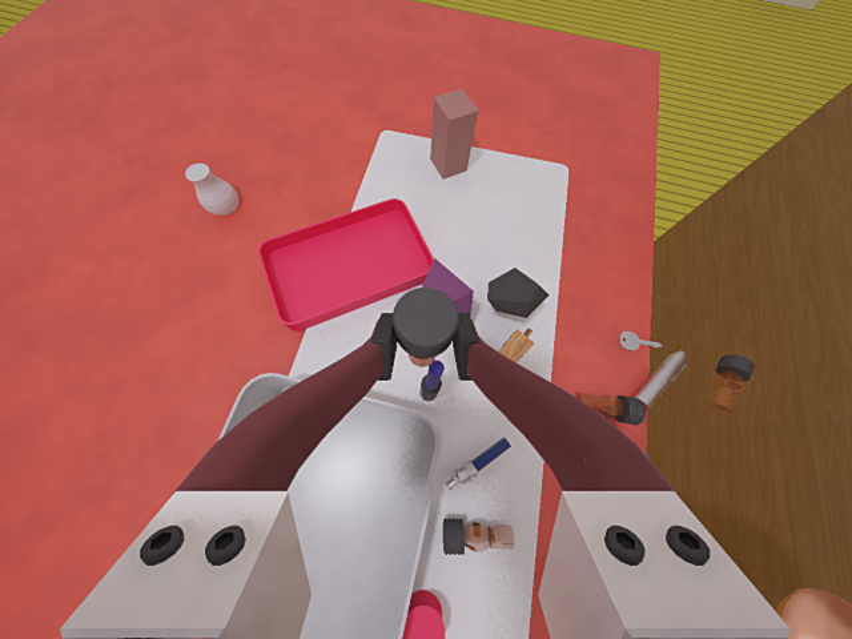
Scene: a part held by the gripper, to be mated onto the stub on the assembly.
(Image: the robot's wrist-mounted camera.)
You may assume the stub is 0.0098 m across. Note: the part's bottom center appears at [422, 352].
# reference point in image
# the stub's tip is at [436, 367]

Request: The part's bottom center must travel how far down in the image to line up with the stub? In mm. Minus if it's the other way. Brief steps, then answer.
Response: Bottom at [422, 352], stub at [436, 367]
Gap along the axis ≈ 21.2 mm
Pushed straight on, it lands at [421, 360]
Its miss has a component of 6.7 px up in the image
Scale that way ≈ 1.6 px/mm
Offset = 6.7 / 1.6 = 4.2 mm
=> +4.2
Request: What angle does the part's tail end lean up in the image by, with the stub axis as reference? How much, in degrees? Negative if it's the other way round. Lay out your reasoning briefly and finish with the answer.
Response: Bottom at [422, 352]
50 mm back along its center line: [425, 322]
If it were straight, that would be at [424, 322]
The difference has a component of 0.0 px down in the image
At about 2.34 px/mm, that's 0.0 / 2.34 = 0.0 mm
Its tail end leans asin(0.0 / 50) = 0° that way
=> 0
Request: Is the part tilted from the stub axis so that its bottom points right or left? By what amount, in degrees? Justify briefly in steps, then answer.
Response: Bottom at [422, 352]
50 mm back along its center line: [425, 322]
If it were straight, that would be at [424, 322]
The difference has a component of 0.8 px right
At about 2.49 px/mm, that's 0.8 / 2.49 = 0.3 mm
Its tail end leans asin(0.3 / 50) = 0° that way
=> 0 degrees
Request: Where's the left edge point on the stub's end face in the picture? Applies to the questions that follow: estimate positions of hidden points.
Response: [428, 367]
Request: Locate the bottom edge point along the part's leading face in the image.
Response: [422, 367]
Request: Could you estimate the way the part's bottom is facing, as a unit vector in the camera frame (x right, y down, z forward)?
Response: [-0.04, 0.34, 0.94]
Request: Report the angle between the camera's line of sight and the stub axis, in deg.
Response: 12 degrees
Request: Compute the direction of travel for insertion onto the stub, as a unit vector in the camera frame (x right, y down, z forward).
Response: [-0.03, 0.34, 0.94]
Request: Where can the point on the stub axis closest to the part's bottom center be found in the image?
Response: [439, 360]
